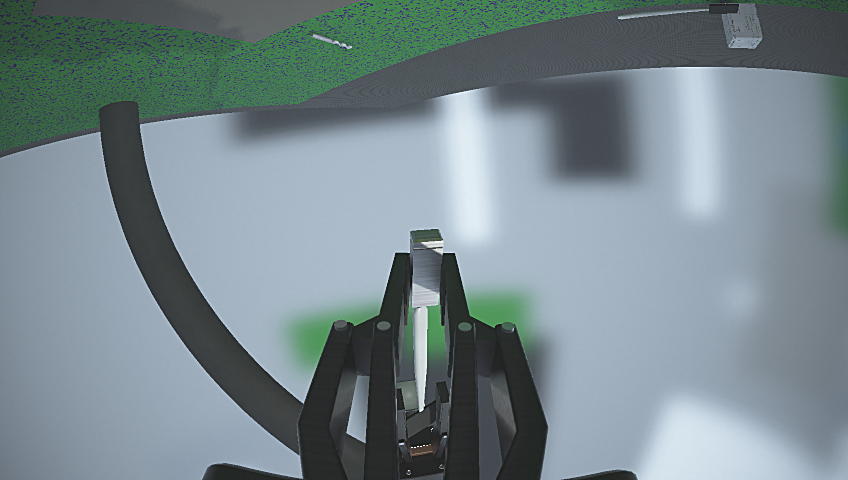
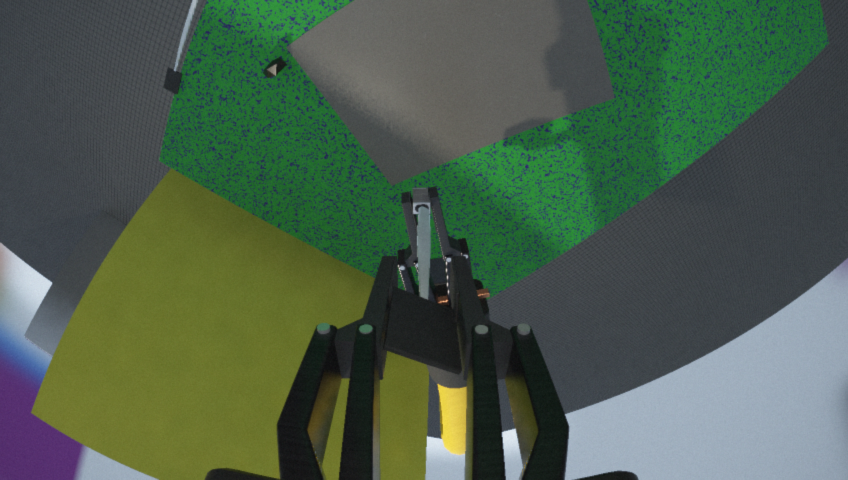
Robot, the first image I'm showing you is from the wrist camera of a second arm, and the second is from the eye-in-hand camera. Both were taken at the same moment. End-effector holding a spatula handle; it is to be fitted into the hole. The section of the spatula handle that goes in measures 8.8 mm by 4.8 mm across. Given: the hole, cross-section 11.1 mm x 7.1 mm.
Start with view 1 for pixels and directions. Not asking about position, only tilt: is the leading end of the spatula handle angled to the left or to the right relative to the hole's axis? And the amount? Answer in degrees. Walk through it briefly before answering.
Leading end at (419, 305)
50 mm back along its center line: (420, 358)
If it were straight, that would be at (417, 361)
The difference has a component of 3.1 px to the right
At about 1.58 px/mm, that's 3.1 / 1.58 = 2.0 mm
Its tail end leans asin(2.0 / 50) = 2° that way, so its leading end points to the left
Final answer: 2° left
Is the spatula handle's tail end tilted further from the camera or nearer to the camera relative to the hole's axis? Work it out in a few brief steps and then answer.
Leading end at (419, 305)
50 mm back along its center line: (420, 358)
If it were straight, that would be at (417, 361)
The difference has a component of 2.8 px further from the camera
At about 1.24 px/mm, that's 2.8 / 1.24 = 2.3 mm
Its tail end leans asin(2.3 / 50) = 3° that way, so its leading end points nearer to the camera
Final answer: further
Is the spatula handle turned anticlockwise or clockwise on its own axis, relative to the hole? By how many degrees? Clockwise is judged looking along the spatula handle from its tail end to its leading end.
25° clockwise
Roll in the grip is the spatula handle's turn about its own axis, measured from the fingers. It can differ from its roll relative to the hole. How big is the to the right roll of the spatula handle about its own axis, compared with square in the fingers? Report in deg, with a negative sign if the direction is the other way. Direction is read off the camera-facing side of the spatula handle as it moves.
25
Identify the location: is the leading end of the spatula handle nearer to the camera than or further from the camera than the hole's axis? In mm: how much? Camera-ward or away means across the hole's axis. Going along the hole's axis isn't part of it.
1.0 mm further
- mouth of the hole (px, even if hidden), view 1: (423, 300)
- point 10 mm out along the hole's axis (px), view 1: (422, 313)
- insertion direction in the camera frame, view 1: [0.03, -0.84, -0.55]
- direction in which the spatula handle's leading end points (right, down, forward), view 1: [-0.02, -0.81, -0.58]
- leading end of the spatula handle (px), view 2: (424, 209)
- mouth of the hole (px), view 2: (421, 208)
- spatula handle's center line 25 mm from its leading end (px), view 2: (424, 220)
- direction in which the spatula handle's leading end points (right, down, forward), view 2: [0.02, -0.40, 0.91]
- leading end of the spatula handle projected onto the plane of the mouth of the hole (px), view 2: (423, 206)
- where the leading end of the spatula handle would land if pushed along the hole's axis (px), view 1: (420, 299)
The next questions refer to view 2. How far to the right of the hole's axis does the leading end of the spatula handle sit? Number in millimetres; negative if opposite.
1.6
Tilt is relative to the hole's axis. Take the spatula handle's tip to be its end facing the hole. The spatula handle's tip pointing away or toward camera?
away
